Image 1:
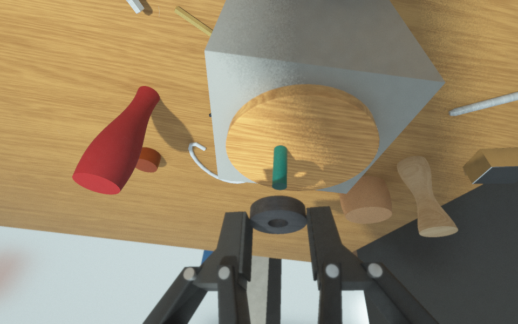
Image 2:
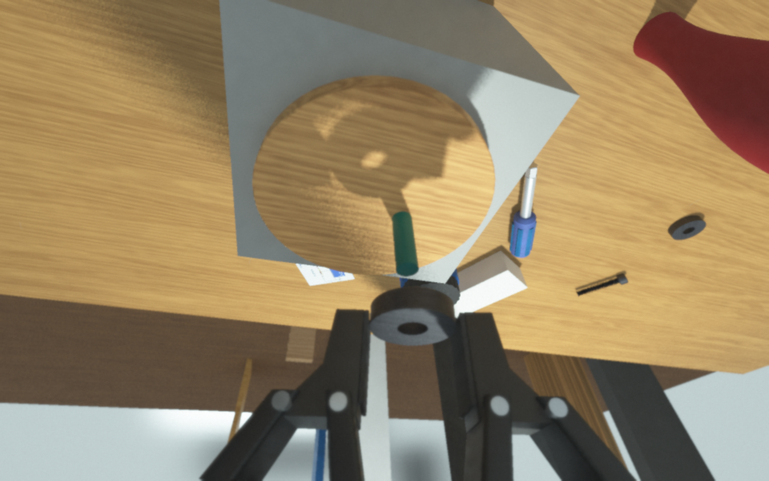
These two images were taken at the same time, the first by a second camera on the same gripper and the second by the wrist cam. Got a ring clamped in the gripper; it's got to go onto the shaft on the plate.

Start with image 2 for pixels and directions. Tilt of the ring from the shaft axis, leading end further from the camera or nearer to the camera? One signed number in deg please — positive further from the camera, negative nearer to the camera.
-2

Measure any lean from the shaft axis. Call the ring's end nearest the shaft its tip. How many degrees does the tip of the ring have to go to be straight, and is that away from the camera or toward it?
2°, away from the camera

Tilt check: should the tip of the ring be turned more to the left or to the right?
left

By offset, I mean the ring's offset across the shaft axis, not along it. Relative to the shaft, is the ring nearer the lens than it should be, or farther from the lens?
Farther

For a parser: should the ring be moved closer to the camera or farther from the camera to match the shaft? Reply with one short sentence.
It should be moved closer to the camera.
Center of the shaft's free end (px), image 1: (279, 186)
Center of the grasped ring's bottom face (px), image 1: (277, 209)
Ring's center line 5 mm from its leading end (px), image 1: (277, 218)
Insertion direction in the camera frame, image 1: [0.08, -0.81, 0.58]
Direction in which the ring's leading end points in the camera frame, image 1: [0.02, -0.78, 0.63]
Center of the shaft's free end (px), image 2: (407, 269)
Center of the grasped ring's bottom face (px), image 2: (411, 307)
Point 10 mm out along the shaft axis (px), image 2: (409, 292)
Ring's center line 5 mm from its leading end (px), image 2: (412, 321)
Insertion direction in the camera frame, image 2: [-0.04, -0.74, 0.67]
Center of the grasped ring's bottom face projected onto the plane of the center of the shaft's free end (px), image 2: (408, 273)
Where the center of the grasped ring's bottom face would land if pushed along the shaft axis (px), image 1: (278, 184)

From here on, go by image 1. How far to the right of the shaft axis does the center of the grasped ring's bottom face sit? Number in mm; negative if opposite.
-1

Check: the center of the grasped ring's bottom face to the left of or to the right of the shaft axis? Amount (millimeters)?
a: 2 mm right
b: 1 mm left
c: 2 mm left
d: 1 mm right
b

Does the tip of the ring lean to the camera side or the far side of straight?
It leans to the far side, by 3°.

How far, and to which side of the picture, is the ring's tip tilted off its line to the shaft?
3° to the left

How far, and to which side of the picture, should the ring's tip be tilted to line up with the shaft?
3° to the right
